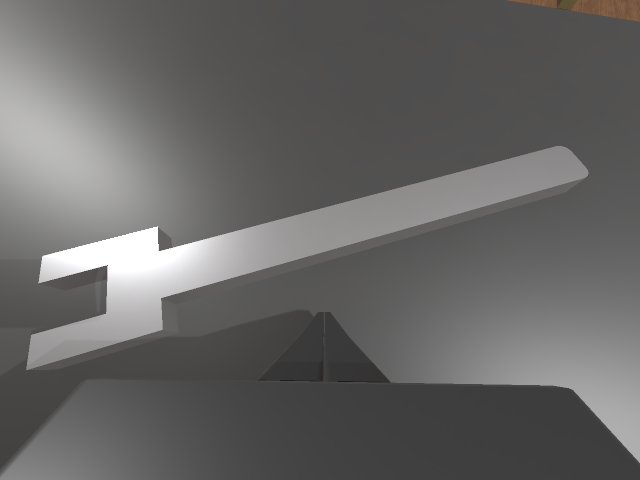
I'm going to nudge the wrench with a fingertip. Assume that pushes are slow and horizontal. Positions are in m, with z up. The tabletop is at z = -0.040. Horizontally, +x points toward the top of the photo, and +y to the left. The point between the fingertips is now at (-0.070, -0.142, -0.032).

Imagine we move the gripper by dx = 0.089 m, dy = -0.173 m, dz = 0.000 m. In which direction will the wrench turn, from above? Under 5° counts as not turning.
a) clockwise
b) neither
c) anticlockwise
b
